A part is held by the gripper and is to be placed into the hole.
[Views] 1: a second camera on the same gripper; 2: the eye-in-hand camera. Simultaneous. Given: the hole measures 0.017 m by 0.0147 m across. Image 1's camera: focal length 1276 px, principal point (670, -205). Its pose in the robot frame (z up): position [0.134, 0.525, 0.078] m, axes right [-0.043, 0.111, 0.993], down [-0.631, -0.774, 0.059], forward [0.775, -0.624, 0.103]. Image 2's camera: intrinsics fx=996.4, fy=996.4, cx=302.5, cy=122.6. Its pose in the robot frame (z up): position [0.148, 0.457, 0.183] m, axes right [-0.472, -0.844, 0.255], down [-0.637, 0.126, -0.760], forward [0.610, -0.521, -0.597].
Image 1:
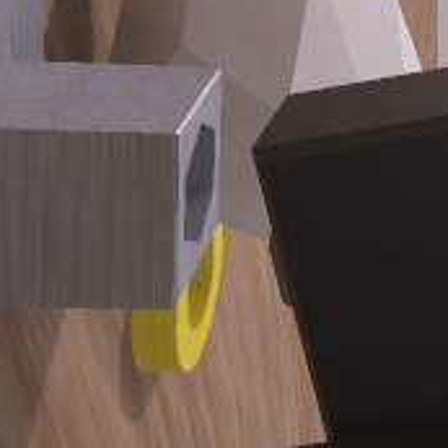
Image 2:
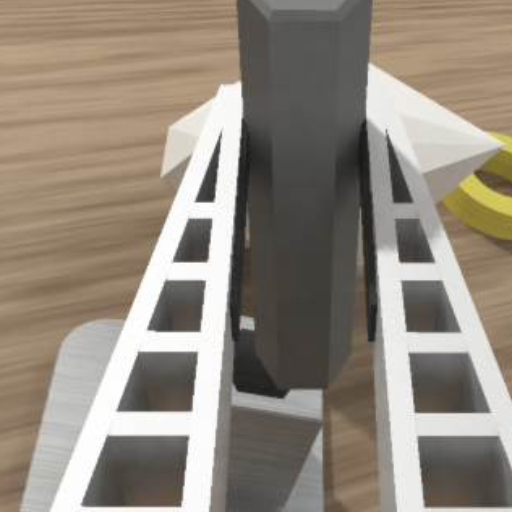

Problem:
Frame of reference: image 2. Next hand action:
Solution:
Swing the part's tail end 13° right and 9° to the far side, pivoting on its tip. Shift the part 7 mm left and 6 mm to the far side. Then guide it straight in.
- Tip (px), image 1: (289, 247)
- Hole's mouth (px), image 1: (200, 182)
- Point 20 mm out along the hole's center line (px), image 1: (353, 187)
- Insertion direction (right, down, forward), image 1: [-0.99, -0.06, -0.10]
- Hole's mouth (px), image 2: (261, 362)
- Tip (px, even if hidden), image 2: (303, 356)
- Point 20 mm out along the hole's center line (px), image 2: (288, 292)
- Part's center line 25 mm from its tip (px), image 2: (303, 264)
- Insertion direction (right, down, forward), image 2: [-0.25, 0.76, 0.60]
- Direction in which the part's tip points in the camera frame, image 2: [0.00, 0.73, 0.68]
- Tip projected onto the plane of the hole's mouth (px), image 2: (284, 401)
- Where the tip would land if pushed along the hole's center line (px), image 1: (183, 244)
